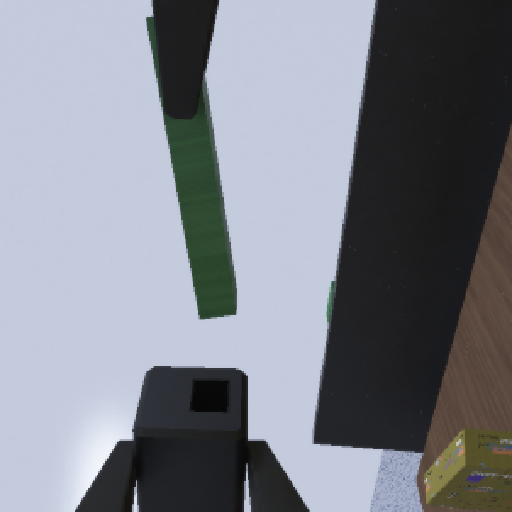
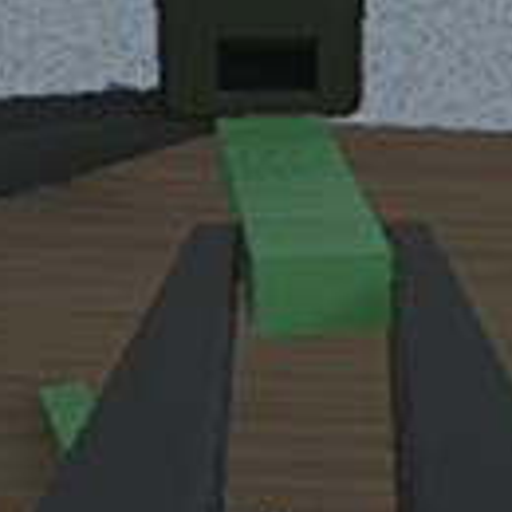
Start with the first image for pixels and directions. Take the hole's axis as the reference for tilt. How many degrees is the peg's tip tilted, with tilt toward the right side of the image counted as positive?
10°
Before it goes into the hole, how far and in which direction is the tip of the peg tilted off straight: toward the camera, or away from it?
5° toward the camera
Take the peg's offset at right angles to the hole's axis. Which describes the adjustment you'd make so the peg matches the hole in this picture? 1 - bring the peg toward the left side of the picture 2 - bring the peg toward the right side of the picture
1
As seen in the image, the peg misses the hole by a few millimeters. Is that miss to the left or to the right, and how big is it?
To the right, 2 mm
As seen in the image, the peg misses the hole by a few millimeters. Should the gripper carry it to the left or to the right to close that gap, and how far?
To the left, 2 mm
